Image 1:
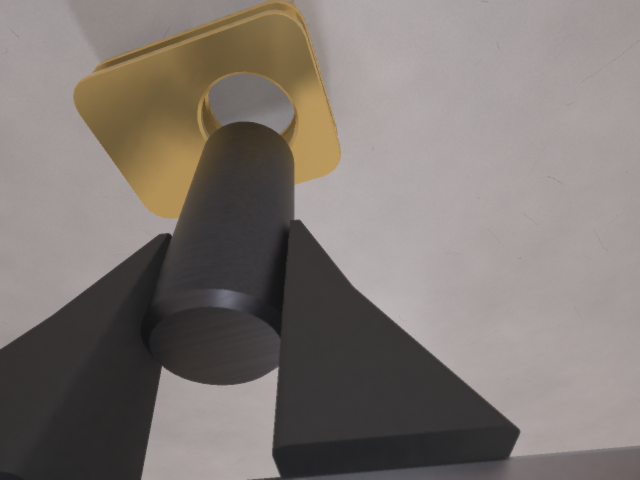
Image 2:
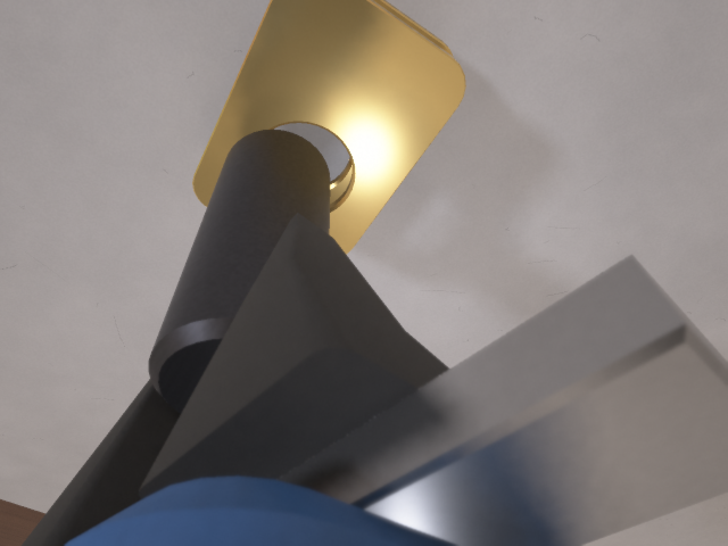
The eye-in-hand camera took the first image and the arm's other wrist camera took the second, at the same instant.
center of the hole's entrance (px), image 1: (248, 122)
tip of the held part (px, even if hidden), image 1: (249, 161)
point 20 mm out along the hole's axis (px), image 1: (242, 154)
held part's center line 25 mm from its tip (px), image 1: (241, 210)
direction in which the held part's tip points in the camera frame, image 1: [-0.05, -0.64, 0.77]
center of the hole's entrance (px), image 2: (301, 173)
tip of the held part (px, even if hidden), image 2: (278, 176)
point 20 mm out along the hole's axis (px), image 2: (297, 211)
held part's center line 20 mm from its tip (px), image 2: (270, 218)
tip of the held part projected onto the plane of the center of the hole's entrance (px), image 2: (281, 156)
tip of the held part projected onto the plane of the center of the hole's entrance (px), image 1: (252, 144)
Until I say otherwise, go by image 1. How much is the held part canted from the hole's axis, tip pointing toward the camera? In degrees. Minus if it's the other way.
0
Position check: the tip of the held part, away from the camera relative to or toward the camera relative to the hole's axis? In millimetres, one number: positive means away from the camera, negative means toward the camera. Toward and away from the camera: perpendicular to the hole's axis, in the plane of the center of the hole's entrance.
7.0
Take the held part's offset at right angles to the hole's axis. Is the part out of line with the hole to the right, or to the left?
right
